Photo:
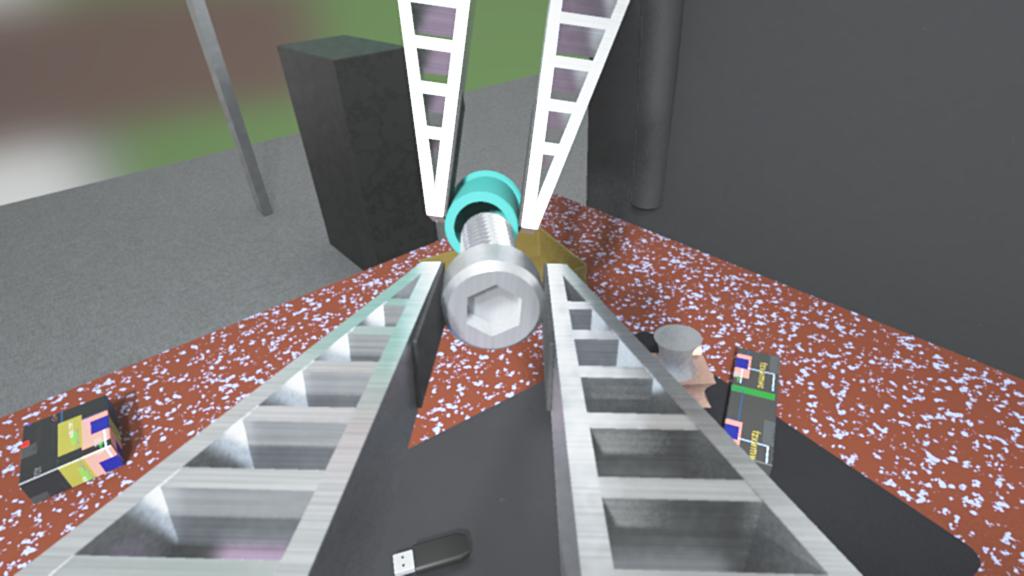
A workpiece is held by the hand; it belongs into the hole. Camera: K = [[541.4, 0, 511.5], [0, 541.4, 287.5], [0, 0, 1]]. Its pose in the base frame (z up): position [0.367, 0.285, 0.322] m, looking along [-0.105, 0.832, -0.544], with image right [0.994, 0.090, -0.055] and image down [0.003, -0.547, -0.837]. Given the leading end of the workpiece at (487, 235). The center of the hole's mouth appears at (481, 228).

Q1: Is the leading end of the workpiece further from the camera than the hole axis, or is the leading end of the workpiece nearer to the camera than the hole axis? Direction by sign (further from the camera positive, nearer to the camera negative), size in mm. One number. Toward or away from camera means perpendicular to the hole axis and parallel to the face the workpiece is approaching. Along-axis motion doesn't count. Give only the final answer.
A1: 1
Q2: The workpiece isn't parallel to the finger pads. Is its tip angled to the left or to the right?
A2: left
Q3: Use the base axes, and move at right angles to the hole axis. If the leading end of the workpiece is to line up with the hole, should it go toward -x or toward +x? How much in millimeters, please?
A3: -x, 2 mm
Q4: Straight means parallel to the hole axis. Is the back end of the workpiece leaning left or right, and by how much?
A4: Right, 7°
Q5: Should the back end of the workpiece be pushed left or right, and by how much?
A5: Left, 7°
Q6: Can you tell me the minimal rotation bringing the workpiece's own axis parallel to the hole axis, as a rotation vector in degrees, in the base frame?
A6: [-7, -1, -5]
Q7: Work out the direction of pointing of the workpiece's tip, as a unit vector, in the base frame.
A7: [-0.17, 0.98, -0.04]
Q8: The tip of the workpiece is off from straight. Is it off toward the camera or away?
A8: toward
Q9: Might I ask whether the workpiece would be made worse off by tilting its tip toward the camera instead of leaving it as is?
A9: Yes
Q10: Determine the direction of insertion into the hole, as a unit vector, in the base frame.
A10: [-0.08, 0.98, -0.17]
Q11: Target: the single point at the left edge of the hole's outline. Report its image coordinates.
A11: (454, 221)
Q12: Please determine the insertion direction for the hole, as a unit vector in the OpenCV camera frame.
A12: [0.02, -0.40, 0.92]
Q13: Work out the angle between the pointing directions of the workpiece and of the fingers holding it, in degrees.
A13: 8°
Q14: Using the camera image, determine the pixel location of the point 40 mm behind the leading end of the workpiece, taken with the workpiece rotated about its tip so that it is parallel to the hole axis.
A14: (476, 288)
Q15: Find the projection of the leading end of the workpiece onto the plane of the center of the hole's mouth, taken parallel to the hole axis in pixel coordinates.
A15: (487, 234)
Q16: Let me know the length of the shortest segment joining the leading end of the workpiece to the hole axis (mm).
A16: 3 mm
